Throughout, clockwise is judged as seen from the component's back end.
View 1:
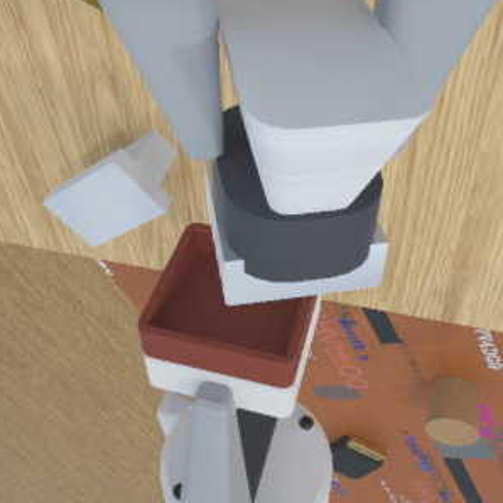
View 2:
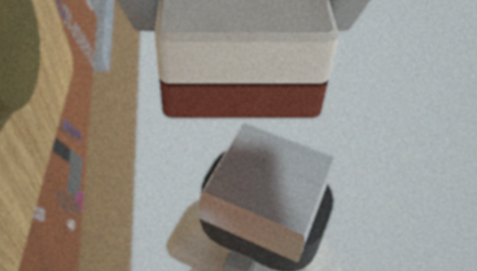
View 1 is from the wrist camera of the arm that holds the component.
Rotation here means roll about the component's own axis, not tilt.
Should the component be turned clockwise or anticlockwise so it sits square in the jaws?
Clockwise
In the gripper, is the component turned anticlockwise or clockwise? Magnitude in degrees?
Anticlockwise, 9°
